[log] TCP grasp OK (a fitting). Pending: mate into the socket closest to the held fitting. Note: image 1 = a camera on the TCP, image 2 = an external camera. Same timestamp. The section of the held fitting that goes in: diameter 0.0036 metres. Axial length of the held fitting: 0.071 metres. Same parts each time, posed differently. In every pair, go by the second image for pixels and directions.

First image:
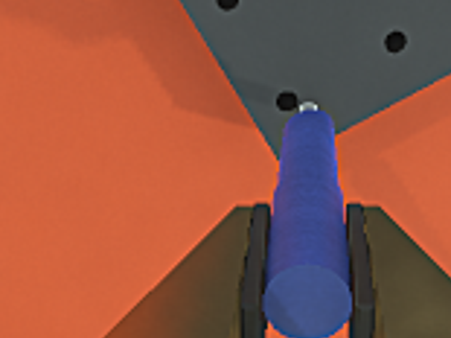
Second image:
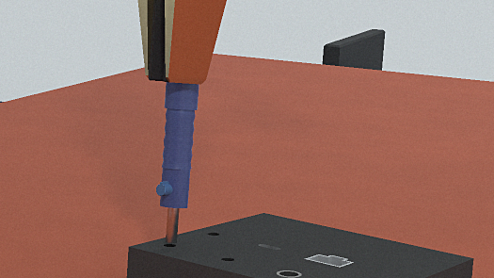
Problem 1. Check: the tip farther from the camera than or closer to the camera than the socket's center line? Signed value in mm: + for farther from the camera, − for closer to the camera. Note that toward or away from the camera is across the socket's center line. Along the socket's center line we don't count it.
-4

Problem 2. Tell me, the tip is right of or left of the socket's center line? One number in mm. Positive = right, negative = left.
0

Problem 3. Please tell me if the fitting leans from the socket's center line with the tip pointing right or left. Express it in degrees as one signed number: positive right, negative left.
-1

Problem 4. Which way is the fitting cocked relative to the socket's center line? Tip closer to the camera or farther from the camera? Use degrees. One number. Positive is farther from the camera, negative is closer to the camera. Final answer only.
-6

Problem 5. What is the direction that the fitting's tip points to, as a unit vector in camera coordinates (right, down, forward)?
[-0.07, 1.00, 0.01]

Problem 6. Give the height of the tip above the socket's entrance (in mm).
2

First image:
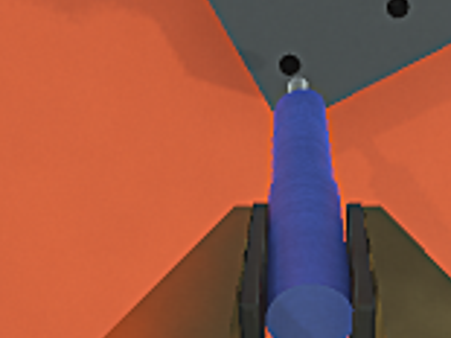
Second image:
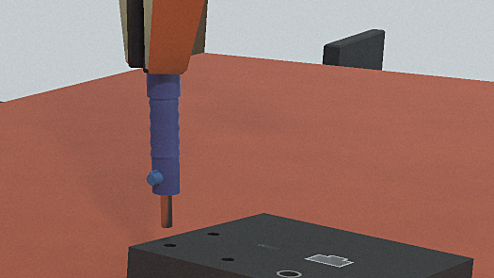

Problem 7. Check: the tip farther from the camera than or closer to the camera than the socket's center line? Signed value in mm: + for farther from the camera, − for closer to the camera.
-2

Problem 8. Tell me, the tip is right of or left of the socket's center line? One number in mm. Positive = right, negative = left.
-1

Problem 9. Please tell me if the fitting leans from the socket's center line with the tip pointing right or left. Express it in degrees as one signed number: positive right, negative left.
5

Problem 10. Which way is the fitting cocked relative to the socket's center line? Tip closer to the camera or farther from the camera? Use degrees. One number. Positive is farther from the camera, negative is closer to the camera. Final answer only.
4

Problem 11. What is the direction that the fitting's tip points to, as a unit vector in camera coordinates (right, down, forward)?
[-0.02, 0.98, 0.20]

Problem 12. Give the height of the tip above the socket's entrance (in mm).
7

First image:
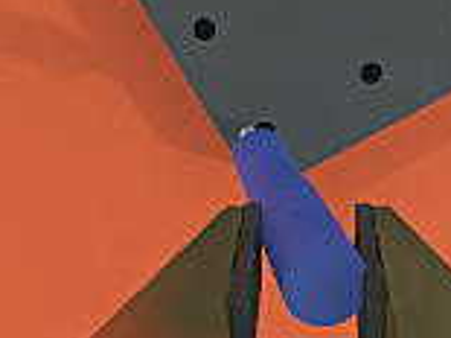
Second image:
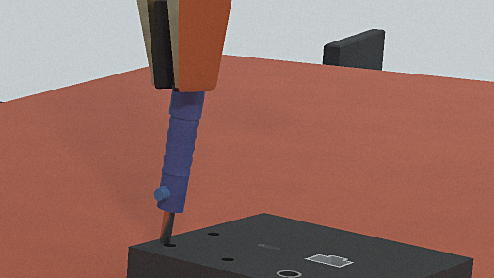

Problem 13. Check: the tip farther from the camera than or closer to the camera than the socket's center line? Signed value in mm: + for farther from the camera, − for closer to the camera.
3

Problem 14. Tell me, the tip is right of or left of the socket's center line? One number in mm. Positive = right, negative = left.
-2

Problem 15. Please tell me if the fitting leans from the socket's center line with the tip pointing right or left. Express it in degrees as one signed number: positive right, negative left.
-5

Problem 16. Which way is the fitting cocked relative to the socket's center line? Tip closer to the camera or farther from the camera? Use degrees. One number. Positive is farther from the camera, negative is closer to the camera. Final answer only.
5

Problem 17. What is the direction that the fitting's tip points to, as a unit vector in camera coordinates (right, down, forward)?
[-0.19, 0.97, 0.18]

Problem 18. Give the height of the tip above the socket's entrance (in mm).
0
